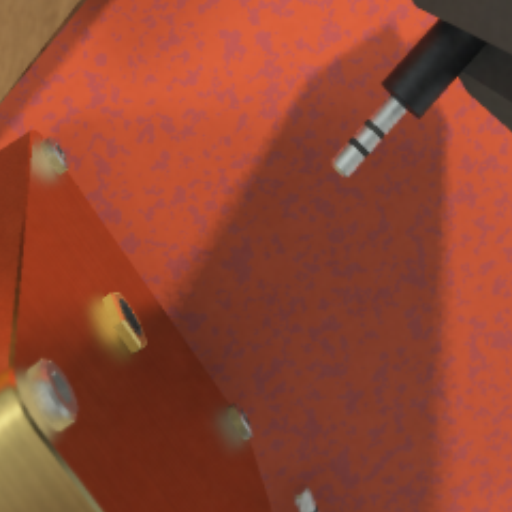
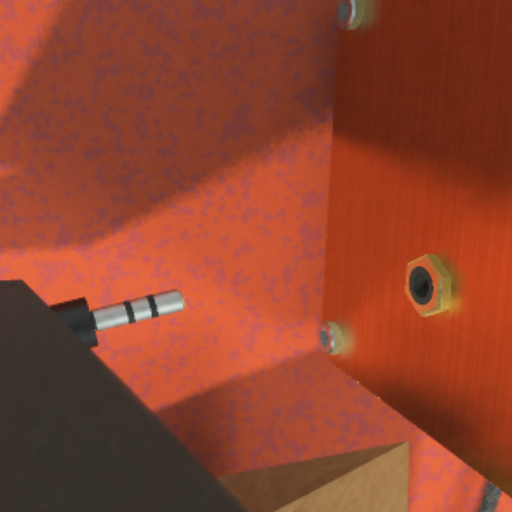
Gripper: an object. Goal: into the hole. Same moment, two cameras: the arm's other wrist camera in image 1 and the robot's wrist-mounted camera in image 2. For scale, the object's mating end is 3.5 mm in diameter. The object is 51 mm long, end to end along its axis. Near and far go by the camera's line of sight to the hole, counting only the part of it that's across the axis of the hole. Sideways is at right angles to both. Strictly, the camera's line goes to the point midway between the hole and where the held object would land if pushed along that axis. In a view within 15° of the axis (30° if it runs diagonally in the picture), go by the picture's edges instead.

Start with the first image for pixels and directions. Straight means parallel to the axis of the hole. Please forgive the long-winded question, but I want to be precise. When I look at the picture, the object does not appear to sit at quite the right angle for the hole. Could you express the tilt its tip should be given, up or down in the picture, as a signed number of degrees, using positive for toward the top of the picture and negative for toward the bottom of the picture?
+13°
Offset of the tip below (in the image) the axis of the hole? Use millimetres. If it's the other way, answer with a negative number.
0.0
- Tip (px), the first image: [337, 171]
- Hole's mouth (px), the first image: [130, 317]
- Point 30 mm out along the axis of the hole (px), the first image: [306, 193]
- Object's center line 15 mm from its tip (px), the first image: [404, 95]
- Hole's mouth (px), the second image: [420, 285]
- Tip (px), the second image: [182, 298]
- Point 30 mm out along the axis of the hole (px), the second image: [219, 296]
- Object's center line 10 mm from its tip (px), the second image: [117, 314]
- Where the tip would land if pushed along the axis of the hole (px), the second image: [420, 286]
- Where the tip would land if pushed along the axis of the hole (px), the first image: [130, 317]
